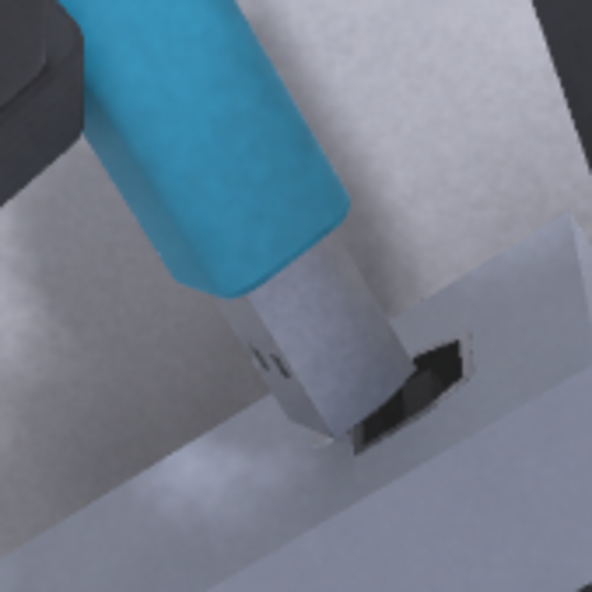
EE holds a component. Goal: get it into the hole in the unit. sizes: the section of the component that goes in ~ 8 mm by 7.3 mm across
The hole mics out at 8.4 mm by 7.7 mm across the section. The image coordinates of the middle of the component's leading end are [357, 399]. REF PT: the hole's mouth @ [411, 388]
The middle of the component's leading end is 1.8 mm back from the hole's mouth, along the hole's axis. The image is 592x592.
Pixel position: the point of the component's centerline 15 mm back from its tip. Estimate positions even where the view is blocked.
[241, 207]
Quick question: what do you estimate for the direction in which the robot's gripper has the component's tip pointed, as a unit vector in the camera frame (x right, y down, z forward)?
[0.52, 0.71, 0.48]
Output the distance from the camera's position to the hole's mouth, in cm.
18.8 cm
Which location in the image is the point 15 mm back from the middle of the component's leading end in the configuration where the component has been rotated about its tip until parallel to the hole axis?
[230, 216]
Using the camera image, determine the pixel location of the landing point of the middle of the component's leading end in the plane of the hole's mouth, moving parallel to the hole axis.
[371, 419]
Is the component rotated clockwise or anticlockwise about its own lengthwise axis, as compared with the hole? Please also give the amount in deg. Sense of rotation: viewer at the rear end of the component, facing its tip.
Anticlockwise, 27 deg
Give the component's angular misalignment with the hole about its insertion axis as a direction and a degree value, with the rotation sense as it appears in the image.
anticlockwise 27 deg
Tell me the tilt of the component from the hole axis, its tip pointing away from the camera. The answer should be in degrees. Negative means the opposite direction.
-1
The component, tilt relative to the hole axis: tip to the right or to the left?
Left
